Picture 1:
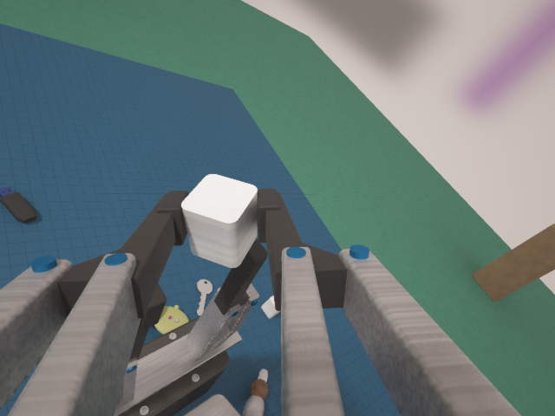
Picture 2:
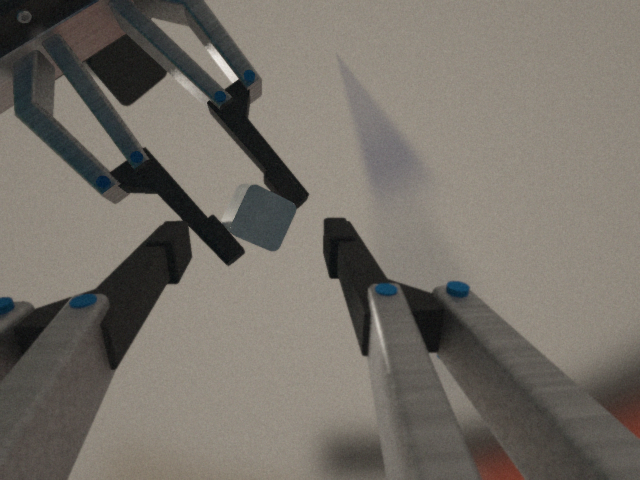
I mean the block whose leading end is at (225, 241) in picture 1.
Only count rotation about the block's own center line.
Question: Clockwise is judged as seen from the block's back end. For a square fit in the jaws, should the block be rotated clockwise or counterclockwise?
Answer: Counterclockwise
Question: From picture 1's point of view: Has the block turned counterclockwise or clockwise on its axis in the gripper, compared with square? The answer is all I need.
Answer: Clockwise
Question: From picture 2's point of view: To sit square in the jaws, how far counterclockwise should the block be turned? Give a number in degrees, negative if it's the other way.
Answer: -26
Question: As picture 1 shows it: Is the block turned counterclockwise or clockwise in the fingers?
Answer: Clockwise
